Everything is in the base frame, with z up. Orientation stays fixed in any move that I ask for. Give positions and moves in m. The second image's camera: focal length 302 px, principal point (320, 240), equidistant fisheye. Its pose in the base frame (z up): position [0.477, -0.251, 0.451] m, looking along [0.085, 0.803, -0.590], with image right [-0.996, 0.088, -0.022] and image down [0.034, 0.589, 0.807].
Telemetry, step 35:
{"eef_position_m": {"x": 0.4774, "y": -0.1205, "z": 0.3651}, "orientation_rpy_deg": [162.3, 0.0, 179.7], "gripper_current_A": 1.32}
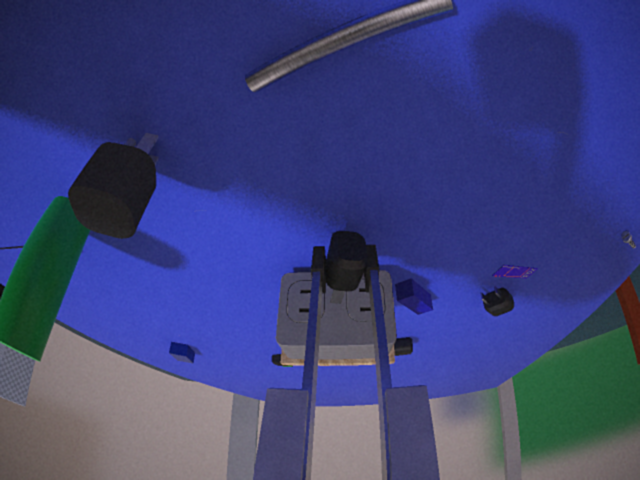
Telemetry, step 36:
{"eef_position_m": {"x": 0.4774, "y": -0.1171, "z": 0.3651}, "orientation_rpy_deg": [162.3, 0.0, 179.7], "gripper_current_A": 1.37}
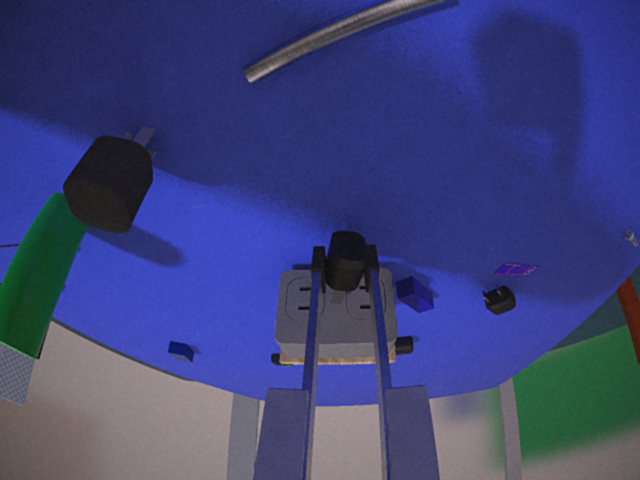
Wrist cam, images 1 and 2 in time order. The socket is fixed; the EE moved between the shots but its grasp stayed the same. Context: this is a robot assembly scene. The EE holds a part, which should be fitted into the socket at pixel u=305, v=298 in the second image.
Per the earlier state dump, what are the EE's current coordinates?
{"x": 0.4774, "y": -0.1171, "z": 0.3651}
